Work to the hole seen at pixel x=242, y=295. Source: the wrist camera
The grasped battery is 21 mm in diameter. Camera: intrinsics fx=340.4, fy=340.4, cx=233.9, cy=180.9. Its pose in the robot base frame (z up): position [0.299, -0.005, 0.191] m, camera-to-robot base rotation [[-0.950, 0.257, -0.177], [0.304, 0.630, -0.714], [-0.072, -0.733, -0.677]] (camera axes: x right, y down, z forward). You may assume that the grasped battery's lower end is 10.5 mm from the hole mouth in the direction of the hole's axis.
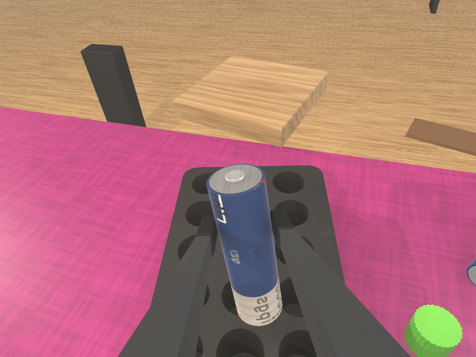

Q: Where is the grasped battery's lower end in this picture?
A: [259, 306]
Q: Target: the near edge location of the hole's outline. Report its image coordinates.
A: [244, 315]
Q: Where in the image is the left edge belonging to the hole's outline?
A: [221, 296]
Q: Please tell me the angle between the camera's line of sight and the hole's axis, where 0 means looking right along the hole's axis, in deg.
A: 29°
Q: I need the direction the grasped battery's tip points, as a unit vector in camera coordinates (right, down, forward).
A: [0.16, 0.84, 0.52]
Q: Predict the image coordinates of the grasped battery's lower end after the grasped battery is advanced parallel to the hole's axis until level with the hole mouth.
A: [259, 316]
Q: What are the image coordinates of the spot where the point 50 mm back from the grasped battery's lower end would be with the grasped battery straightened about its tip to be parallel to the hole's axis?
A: [256, 239]
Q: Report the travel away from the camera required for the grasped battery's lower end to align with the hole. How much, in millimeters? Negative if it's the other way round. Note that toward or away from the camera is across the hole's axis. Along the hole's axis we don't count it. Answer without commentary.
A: +11.9
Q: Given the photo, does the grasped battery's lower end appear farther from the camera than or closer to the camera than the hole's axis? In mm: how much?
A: closer, 11.9 mm
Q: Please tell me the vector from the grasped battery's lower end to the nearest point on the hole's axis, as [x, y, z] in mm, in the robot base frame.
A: [4.2, -13.5, 0.0]
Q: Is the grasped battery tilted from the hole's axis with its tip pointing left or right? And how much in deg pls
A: right, 5°
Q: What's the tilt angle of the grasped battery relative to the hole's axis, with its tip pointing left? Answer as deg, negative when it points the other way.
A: -5
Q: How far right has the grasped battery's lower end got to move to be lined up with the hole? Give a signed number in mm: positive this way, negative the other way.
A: -7.6
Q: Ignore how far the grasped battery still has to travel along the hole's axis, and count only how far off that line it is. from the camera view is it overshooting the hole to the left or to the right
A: to the right
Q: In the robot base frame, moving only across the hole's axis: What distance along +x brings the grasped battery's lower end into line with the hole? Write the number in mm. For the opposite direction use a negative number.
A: +4.2
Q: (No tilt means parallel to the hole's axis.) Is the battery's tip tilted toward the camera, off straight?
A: Yes.
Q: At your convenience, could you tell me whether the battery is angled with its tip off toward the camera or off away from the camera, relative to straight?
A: Toward
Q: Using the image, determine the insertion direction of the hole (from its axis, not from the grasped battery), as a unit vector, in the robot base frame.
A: [0.00, 0.00, -1.00]
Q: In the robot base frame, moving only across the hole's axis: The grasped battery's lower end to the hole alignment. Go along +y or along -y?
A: -y
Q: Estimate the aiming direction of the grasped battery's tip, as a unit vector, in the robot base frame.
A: [-0.03, 0.20, -0.98]
